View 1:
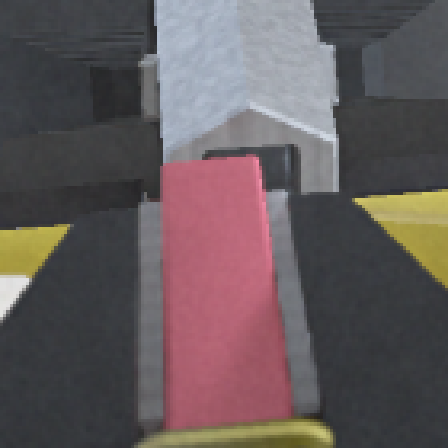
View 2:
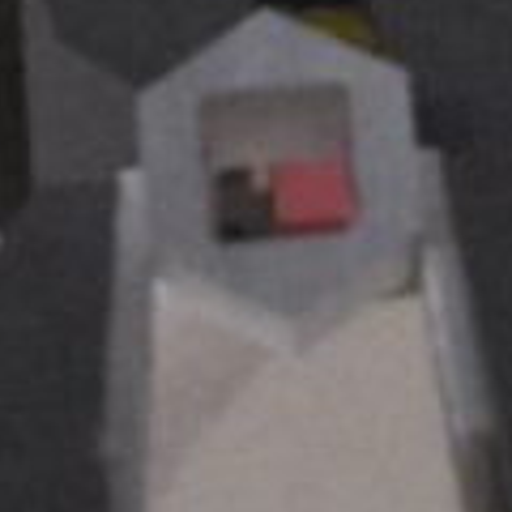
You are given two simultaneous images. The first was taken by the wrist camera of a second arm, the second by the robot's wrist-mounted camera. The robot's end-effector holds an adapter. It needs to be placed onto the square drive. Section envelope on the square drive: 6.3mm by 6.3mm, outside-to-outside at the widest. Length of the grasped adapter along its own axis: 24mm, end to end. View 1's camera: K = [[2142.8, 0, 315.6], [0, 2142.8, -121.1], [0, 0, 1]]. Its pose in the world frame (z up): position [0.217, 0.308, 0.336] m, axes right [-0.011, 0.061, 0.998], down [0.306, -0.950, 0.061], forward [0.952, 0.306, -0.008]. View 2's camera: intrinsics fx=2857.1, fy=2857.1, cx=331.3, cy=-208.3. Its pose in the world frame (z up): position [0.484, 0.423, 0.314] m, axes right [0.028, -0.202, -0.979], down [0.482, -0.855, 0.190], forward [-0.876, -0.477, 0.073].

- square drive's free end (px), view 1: (213, 205)
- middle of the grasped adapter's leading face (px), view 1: (252, 188)
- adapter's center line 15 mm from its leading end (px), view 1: (238, 75)
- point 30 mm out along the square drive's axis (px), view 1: (201, 60)
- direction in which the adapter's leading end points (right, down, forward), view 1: [0.10, 0.44, -0.89]
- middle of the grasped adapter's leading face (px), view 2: (282, 226)
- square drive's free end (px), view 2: (330, 161)
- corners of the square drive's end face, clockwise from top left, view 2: (269, 107), (383, 99), (391, 214), (276, 222)
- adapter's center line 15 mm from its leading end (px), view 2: (280, 190)
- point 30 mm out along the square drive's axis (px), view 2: (341, 218)
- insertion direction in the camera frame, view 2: [-0.02, 0.04, 1.00]
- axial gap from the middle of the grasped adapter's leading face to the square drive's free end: 0.0086 m
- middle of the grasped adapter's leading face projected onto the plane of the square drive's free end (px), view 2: (282, 209)
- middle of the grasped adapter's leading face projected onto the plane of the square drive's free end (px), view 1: (258, 237)
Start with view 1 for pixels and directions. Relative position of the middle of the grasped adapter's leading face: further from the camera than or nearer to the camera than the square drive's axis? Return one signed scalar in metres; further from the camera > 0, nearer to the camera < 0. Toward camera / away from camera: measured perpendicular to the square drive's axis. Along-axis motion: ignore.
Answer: 0.0026
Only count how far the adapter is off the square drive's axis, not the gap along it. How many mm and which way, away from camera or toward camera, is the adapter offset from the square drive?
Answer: 2.6 mm away from the camera.
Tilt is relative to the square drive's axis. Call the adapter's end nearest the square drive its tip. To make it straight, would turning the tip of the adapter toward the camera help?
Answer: Yes
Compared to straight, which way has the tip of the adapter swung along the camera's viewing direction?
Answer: Away from the camera
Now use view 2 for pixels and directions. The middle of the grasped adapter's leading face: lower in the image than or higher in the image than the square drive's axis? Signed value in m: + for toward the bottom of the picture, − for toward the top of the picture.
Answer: 0.0027
